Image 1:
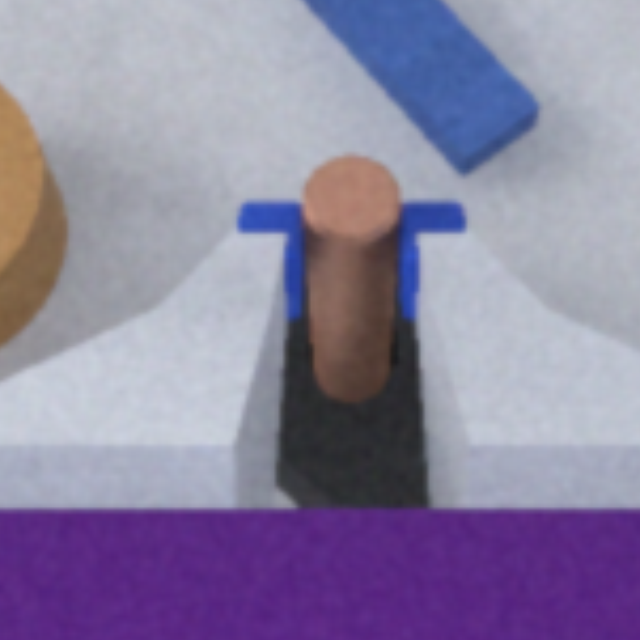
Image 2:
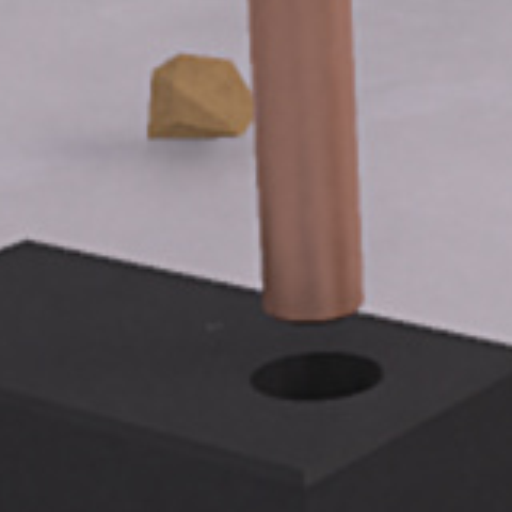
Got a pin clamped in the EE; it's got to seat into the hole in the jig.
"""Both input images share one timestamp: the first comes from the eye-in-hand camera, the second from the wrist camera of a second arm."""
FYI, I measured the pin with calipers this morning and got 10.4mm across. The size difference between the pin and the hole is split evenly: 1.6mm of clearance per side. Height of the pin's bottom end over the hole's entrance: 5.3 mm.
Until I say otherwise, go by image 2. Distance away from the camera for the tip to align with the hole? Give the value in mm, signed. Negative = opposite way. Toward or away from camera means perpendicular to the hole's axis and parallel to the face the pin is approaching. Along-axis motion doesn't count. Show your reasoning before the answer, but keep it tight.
Image 2: tip at (314, 310), hole at (317, 376)
Image 1: tip at (351, 368), hole at (352, 347)
Let g be the gap along the axis, d the offset away from image 2's camera, and s the offset to the right in image 2
s ≈ 0.0 mm
In image 2 it looks 6.7 mm out along the axis: 0.93 g + 0.36 d = 6.7
In image 1 it looks -2.9 mm out along the axis: 0.34 g - 0.94 d + 0.02 s = -2.9
Solving: g = 5.3 mm, d = 5.0 mm
=> -5.0
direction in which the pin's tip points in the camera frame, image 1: [0.00, 0.40, 0.92]
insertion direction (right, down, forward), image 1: [0.00, 0.40, 0.92]
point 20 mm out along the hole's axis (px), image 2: (308, 185)
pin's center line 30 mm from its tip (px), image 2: (300, 24)
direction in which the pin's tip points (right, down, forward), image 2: [0.03, 0.98, 0.22]
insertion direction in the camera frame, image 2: [0.03, 0.98, 0.22]
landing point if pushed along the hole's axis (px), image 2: (316, 358)
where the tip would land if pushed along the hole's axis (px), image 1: (351, 380)
